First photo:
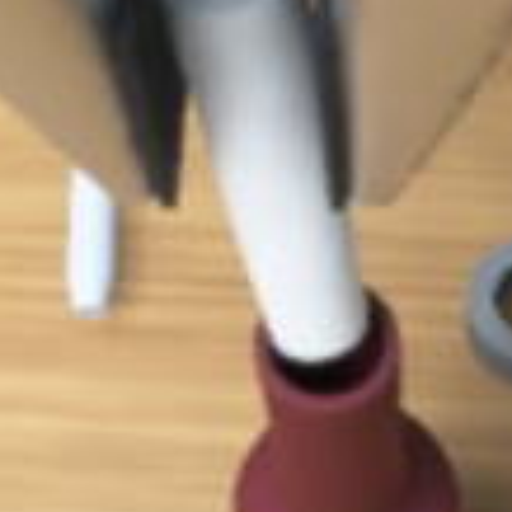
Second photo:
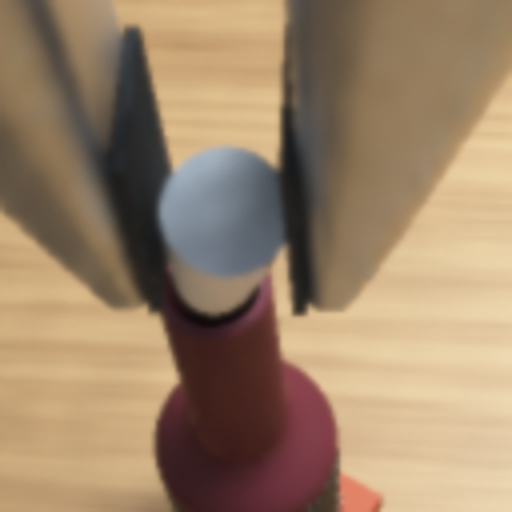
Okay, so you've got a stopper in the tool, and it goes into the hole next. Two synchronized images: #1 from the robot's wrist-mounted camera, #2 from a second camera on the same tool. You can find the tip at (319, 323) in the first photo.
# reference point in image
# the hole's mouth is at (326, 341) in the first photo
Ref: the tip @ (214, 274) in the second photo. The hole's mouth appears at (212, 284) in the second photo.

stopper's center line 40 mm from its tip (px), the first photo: (241, 15)
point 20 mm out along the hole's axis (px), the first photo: (316, 258)
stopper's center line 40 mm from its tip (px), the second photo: (225, 220)
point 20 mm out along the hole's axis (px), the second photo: (196, 208)
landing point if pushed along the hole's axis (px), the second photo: (217, 287)
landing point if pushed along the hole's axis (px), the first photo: (321, 337)
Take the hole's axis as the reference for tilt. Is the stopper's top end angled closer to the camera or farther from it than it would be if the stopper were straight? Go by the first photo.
It's angled farther from the camera.
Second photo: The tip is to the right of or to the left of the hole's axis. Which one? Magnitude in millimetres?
right, 0.5 mm
